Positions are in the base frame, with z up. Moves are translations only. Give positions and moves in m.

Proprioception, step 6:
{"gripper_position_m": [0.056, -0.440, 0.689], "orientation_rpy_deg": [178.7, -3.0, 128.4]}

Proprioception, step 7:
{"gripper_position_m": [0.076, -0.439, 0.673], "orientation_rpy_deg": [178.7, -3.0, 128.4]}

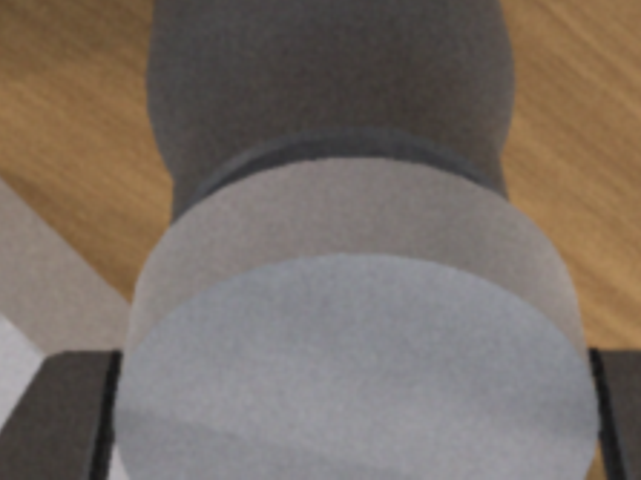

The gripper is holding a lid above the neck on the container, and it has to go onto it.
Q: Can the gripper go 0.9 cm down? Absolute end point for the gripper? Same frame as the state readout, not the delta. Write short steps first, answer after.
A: Now at [0.076, -0.439, 0.673]
Move by [0.000, 0.000, -0.009]
x: 0.076 + 0.000 = 0.076
y: -0.439 + 0.000 = -0.439
z: 0.673 - 0.009 = 0.664
=> [0.076, -0.439, 0.664]

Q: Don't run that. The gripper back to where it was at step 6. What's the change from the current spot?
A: [-0.020, -0.001, 0.016]
